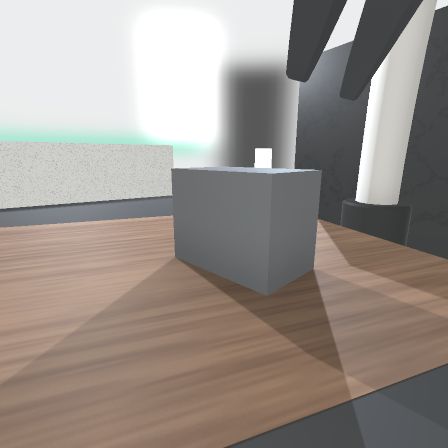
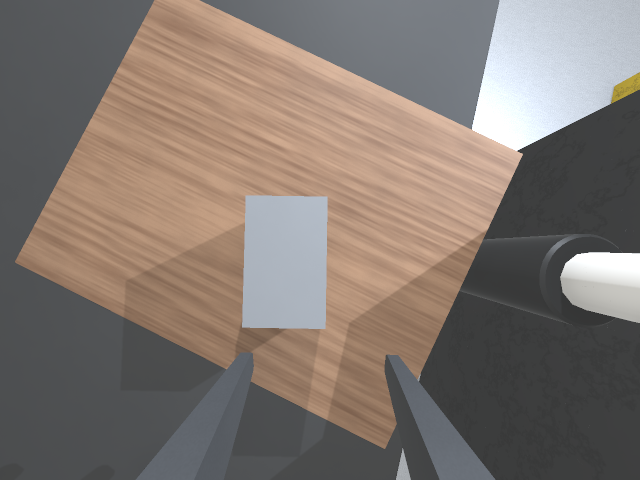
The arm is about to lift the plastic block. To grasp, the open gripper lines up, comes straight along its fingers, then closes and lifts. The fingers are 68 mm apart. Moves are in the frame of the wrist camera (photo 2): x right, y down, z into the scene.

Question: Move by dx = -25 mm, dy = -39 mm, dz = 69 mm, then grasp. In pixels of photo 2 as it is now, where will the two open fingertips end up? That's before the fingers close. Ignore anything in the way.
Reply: (245, 268) and (330, 269)

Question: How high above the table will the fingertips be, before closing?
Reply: 57 mm

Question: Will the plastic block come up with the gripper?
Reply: Yes.

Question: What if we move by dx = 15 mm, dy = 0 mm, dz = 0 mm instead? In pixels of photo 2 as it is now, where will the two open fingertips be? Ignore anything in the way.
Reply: (282, 359) and (414, 361)

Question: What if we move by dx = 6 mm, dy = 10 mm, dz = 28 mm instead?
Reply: (274, 353) and (382, 354)

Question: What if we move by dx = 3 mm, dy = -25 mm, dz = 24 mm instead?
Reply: (268, 300) and (379, 301)

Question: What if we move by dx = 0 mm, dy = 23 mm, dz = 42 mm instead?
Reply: (270, 362) and (368, 364)

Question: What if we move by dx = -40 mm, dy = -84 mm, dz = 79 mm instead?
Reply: (231, 213) and (312, 214)

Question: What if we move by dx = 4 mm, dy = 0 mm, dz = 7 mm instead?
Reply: (264, 353) and (389, 355)

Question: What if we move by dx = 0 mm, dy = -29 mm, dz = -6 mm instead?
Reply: (250, 307) and (388, 309)

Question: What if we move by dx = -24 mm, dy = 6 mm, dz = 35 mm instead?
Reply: (231, 343) and (334, 344)
